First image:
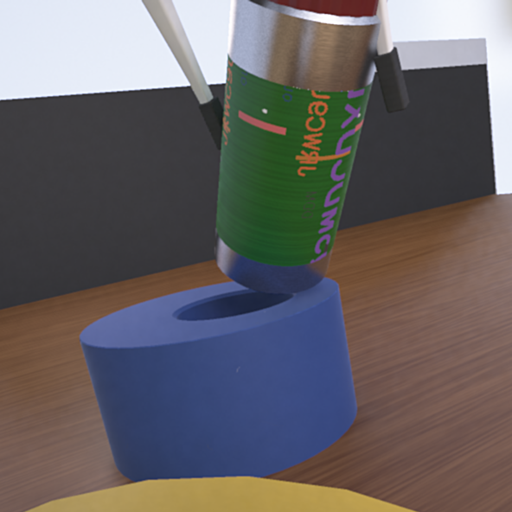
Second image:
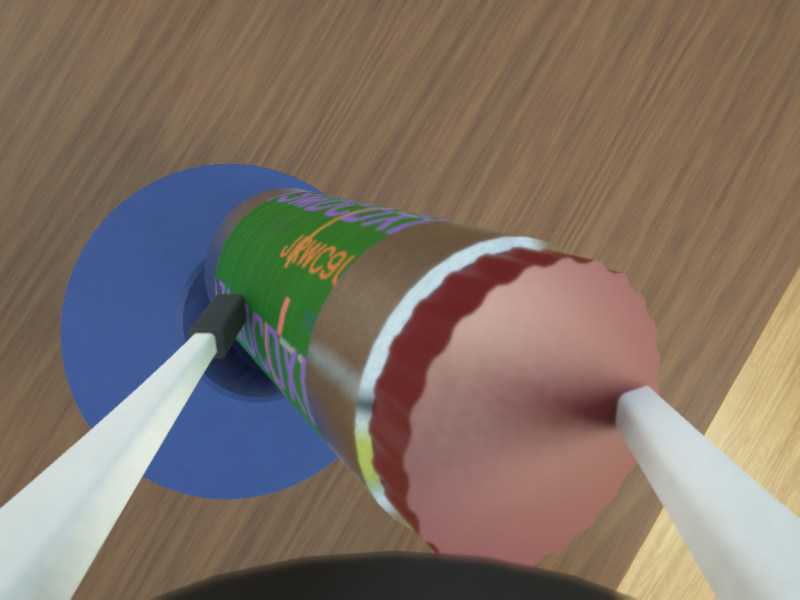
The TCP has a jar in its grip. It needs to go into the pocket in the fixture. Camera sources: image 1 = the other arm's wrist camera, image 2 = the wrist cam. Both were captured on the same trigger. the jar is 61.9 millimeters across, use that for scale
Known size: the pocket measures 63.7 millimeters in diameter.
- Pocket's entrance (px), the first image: [235, 302]
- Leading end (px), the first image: [271, 260]
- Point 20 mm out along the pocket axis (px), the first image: [227, 265]
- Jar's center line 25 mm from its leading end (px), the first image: [277, 220]
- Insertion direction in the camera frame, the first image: [0.16, 0.95, 0.26]
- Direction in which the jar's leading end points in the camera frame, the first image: [-0.17, 0.72, 0.67]
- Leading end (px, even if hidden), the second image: [286, 269]
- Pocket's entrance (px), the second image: [258, 320]
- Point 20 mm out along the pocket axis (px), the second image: [245, 321]
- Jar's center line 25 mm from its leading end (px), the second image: [310, 283]
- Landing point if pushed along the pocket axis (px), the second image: [294, 273]
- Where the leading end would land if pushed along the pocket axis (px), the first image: [277, 291]

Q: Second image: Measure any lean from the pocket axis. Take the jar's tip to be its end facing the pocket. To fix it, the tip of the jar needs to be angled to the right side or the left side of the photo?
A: It needs to be angled to the right side.

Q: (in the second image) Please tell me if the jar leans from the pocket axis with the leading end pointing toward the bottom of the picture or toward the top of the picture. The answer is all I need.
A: Up

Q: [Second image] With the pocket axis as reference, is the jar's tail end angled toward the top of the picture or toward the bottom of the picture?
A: Down

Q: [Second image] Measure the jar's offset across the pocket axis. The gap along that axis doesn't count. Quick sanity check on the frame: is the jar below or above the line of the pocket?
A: Above

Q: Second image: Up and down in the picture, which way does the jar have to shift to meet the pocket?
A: Down
